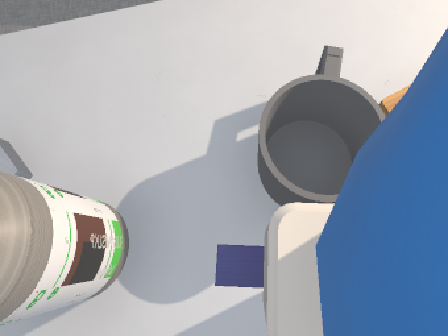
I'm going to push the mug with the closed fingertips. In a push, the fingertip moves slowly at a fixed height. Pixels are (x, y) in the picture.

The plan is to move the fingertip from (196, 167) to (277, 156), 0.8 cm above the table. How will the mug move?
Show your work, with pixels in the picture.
In the picture, it goes mostly right.
The center of mass is at (314, 144). Projected to the push's height, it's at (309, 153).
The push's line passes through the center of mass.
Pushing right, through the center of mass, slides it with almost no turn.
Answer: It slides along with almost no turn.
